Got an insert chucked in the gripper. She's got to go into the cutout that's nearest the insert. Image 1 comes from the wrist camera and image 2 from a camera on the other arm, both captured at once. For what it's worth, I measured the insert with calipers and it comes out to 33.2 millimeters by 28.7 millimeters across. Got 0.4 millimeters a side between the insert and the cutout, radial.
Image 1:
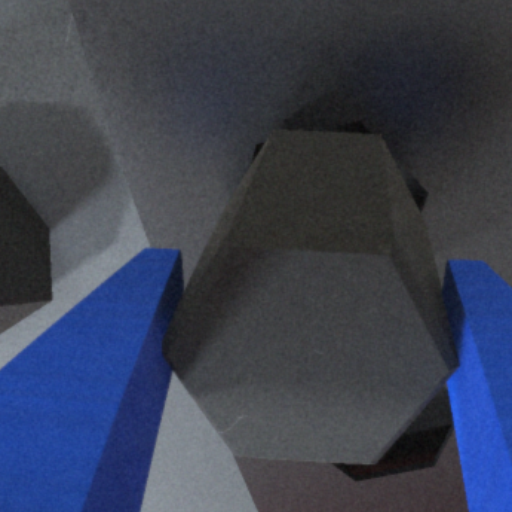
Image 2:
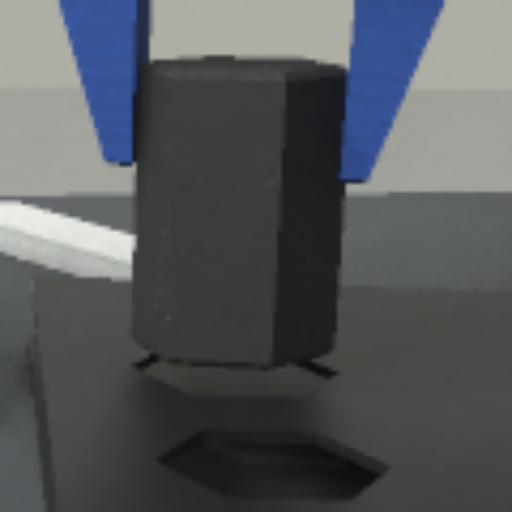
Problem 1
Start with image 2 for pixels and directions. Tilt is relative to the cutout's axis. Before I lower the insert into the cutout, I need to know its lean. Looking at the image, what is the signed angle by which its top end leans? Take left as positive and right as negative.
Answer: 2°
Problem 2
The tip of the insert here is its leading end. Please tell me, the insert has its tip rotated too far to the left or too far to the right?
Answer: Too far to the right.
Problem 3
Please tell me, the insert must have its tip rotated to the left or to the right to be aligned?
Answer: To the left.
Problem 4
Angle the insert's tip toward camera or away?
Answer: away
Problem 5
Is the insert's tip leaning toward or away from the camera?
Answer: It's leaning toward the camera.
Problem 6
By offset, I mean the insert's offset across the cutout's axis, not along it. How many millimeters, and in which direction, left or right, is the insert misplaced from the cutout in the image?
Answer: 1 mm, left
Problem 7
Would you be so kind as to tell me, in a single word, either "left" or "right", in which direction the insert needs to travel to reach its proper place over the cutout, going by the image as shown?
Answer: right
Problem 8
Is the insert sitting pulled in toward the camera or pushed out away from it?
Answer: Pushed out away from the camera, 1 mm.
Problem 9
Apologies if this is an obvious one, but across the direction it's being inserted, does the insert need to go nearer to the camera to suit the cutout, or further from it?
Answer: nearer
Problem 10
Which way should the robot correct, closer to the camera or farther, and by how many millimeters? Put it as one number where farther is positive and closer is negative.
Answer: -1 mm
